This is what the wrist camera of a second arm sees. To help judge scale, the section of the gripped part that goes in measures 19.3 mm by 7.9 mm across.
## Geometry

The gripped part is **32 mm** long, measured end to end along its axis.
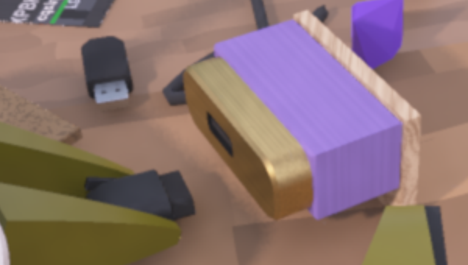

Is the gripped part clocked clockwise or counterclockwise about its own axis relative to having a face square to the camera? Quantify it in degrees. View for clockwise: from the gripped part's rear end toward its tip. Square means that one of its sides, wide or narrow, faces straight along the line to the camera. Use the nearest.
36 deg clockwise

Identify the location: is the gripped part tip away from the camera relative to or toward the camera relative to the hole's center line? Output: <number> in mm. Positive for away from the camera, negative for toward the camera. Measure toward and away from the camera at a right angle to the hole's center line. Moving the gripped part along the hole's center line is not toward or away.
13.9

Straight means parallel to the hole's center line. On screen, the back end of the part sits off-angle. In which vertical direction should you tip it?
Down

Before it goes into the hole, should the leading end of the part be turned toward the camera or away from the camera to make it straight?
away

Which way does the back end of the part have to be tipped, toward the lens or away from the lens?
Toward the lens
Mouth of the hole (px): [219, 134]
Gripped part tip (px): [187, 191]
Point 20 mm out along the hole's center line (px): [162, 154]
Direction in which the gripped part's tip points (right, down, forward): [0.93, -0.28, 0.26]
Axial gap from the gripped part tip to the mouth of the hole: 13.4 mm
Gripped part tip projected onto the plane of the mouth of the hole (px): [223, 178]
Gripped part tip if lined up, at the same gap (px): [181, 147]
